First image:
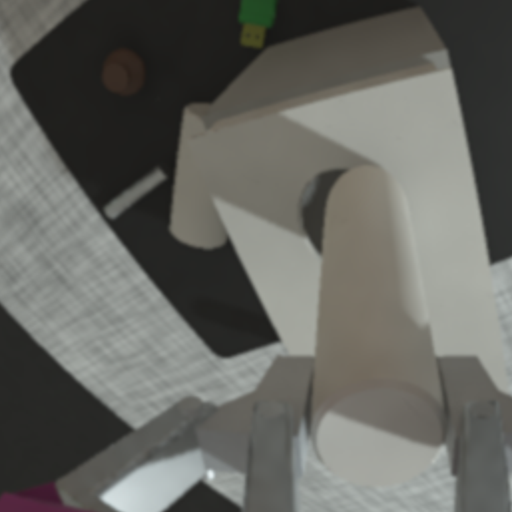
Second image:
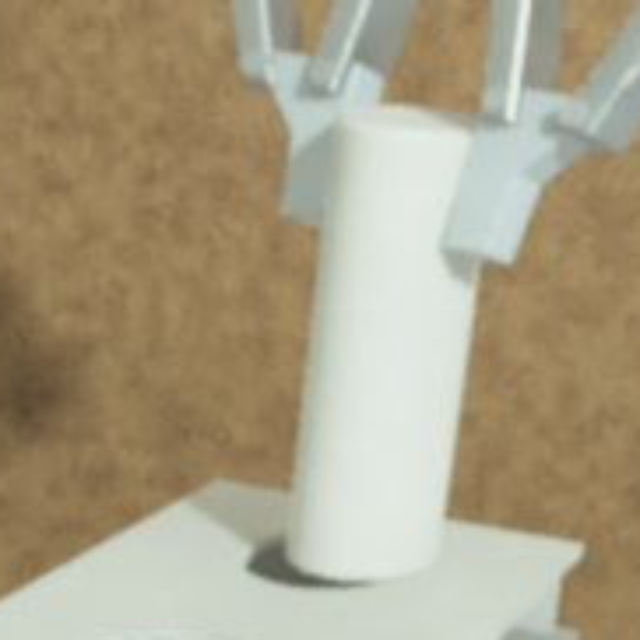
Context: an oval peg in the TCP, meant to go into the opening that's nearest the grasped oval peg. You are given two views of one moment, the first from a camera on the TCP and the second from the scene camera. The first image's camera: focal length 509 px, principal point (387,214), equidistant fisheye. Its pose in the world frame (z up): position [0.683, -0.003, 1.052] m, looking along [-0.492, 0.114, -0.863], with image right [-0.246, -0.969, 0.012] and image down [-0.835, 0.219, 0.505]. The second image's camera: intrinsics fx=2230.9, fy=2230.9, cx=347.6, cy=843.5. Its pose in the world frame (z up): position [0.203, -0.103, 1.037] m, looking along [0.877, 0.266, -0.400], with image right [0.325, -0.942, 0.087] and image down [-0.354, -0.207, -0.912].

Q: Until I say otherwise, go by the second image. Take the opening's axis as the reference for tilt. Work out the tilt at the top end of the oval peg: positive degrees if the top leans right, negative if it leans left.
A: +2°
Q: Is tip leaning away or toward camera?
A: away
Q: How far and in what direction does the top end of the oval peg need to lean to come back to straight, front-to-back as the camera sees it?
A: 2° away from the camera
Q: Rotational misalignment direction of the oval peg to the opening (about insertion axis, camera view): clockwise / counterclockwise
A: clockwise
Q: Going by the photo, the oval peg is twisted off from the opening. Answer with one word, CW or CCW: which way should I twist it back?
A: CCW
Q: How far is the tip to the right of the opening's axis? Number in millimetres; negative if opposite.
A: +7.4
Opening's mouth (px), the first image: (348,226)
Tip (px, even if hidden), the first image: (367,216)
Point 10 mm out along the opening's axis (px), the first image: (346,244)
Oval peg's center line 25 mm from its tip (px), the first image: (369,264)
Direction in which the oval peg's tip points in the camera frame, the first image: [-0.06, -0.51, 0.86]
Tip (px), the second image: (361,557)
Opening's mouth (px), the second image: (323,558)
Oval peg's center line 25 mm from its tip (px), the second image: (378,433)
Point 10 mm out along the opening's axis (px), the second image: (328,508)
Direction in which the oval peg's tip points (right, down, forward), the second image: [-0.12, 0.89, 0.43]
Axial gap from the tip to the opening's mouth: 0.7 mm
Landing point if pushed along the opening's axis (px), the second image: (361,561)
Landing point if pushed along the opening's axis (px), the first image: (367,215)
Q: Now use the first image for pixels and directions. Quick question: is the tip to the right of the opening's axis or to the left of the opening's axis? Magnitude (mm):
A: 5.7 mm right
